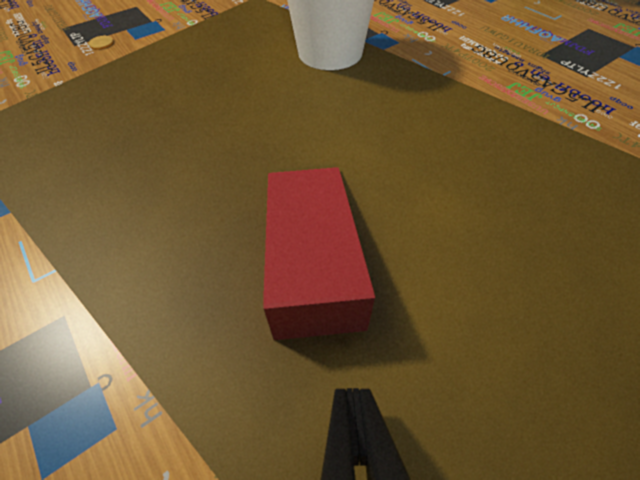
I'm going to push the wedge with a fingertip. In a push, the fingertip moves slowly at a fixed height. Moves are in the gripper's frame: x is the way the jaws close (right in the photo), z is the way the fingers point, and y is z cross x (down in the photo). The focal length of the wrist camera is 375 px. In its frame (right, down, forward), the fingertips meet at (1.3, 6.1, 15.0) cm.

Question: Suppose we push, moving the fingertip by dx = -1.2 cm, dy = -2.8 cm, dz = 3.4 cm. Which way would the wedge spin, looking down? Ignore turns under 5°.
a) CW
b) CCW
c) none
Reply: c

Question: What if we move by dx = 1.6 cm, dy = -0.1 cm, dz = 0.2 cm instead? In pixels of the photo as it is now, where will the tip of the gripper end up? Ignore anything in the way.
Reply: (392, 387)
